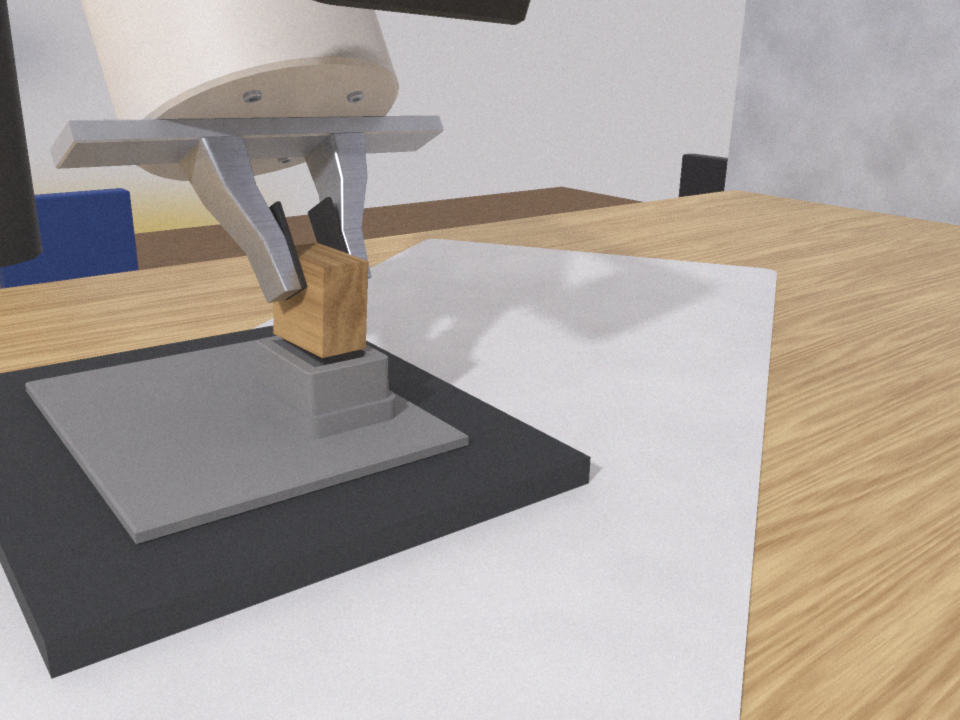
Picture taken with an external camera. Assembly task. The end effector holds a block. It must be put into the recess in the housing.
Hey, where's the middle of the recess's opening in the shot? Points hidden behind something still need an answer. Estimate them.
(320, 347)
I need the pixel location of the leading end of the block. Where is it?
(319, 340)
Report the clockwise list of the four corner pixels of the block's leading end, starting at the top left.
(273, 333), (315, 325), (365, 348), (322, 357)
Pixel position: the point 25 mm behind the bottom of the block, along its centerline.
(320, 259)
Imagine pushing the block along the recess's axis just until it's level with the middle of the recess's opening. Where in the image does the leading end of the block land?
(319, 348)
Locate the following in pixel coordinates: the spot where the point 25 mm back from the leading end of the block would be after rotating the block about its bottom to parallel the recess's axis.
(315, 259)
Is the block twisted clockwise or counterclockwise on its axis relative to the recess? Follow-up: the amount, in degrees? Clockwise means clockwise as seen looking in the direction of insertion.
Counterclockwise, 8°
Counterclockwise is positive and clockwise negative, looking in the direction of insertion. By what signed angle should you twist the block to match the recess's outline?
-8°
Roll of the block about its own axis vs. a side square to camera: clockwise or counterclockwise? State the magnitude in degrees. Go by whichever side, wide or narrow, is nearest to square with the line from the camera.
Counterclockwise, 35°
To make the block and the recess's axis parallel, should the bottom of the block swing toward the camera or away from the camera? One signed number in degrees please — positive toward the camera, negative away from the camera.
+1
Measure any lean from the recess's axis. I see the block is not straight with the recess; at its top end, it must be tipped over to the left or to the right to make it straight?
It must be tipped to the left.
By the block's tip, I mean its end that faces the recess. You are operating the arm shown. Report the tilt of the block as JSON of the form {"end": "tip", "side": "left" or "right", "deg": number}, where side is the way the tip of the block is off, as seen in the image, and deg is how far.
{"end": "tip", "side": "left", "deg": 3}
